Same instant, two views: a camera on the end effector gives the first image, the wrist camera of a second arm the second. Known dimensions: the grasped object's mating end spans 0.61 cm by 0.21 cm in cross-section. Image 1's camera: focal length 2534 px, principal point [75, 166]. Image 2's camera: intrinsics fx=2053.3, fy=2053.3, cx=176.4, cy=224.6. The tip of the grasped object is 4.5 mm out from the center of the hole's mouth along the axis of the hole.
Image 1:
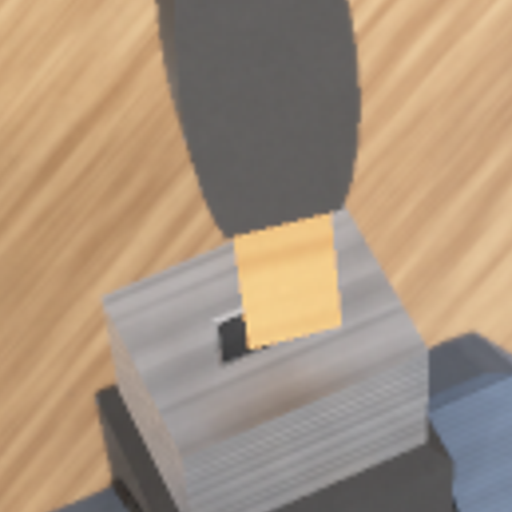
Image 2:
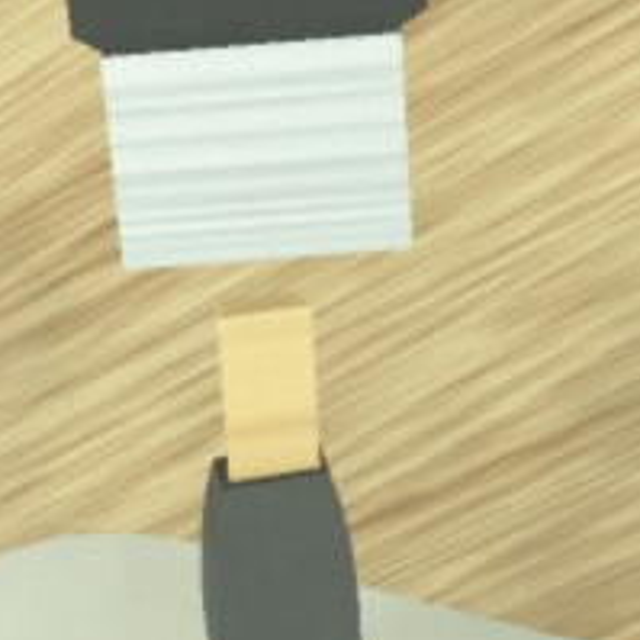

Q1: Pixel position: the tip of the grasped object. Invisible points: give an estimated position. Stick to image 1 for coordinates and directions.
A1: [291, 325]
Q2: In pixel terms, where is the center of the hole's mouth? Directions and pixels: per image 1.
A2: [263, 323]
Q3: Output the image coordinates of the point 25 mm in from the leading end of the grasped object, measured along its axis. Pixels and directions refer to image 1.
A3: [259, 66]
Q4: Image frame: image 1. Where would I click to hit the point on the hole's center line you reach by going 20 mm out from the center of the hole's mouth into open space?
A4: [250, 164]
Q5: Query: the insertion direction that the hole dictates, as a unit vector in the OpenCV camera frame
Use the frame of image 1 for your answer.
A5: [0.10, 0.53, 0.84]
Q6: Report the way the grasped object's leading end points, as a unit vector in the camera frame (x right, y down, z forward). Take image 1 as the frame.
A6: [0.14, 0.63, 0.76]
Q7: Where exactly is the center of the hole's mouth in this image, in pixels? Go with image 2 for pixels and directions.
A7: [265, 219]
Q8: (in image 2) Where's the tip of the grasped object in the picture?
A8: [261, 304]
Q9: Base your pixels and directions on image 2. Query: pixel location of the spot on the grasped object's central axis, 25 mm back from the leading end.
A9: [280, 607]
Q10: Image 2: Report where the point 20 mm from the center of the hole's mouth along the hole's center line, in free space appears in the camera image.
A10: [287, 491]
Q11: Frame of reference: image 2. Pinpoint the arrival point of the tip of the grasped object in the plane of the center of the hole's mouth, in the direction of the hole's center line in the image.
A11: [255, 238]
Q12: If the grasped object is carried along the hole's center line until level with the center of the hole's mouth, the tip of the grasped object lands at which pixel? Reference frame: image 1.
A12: [293, 358]
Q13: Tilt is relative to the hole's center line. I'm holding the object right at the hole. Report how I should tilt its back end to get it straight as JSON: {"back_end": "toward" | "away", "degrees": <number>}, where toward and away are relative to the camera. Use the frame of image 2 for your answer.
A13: {"back_end": "toward", "degrees": 8}
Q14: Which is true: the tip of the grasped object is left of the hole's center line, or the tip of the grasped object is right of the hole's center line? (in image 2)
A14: Left
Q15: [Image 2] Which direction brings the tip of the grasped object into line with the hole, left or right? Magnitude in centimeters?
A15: Right, 0.1 cm
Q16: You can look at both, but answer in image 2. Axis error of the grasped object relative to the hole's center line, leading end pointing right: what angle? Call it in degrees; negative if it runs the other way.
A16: 1
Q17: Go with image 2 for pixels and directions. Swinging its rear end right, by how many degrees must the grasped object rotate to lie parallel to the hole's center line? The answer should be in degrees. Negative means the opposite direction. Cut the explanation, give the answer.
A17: 1
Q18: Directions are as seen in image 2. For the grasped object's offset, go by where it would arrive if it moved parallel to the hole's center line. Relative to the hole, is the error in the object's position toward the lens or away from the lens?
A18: Toward the lens
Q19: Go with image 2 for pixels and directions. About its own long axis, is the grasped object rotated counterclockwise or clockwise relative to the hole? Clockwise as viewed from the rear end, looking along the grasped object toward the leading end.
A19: Clockwise
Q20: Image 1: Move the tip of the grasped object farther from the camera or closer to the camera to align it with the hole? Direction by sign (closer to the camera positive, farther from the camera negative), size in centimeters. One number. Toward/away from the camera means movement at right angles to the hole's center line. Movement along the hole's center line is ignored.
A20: -0.3
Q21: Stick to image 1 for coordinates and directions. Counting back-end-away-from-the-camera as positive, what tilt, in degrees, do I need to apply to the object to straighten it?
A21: -8 degrees
